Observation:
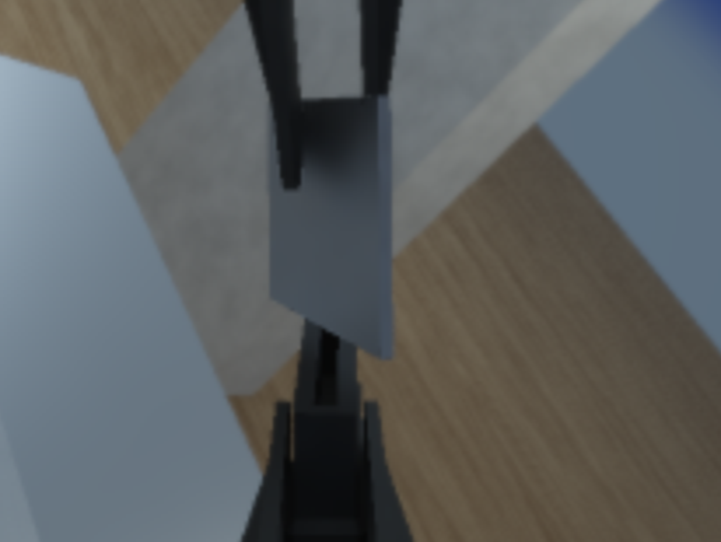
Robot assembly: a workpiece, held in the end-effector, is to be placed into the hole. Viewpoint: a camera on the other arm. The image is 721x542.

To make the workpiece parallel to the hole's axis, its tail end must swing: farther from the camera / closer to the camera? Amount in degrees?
5.4 deg closer

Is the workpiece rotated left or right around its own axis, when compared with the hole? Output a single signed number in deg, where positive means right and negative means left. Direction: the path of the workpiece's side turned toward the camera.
+22.3

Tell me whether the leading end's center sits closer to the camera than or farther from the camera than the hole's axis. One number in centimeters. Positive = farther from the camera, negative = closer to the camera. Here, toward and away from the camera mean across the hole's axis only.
-0.29

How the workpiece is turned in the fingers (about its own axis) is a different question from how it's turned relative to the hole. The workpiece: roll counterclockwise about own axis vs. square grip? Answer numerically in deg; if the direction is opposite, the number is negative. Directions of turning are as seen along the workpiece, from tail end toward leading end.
+24.7

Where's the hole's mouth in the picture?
[328, 346]

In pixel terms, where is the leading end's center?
[323, 325]

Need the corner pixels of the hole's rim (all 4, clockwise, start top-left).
[322, 302], [339, 302], [337, 405], [313, 405]

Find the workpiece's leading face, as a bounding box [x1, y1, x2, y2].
[270, 298, 392, 360]

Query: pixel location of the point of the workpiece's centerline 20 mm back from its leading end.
[321, 217]

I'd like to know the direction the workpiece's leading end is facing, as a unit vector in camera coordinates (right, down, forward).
[0.01, 1.00, 0.06]

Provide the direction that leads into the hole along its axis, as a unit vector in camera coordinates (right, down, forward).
[0.00, 0.99, 0.16]

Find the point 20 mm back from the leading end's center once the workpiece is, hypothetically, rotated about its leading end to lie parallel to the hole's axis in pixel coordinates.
[323, 218]

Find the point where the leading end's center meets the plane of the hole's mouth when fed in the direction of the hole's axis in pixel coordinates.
[323, 351]
